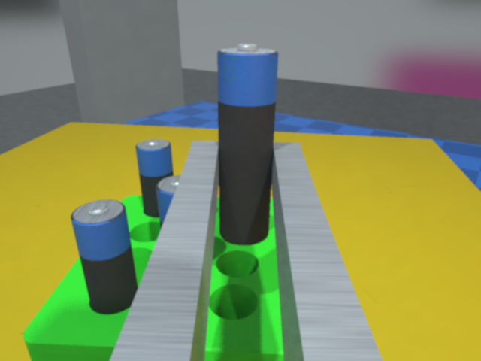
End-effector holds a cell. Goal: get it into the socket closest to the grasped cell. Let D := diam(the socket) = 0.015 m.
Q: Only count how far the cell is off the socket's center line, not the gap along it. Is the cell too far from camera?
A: Yes
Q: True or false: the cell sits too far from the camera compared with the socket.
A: True
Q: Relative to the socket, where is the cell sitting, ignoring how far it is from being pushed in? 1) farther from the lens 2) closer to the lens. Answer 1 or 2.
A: 1
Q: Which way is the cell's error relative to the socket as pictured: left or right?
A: Right
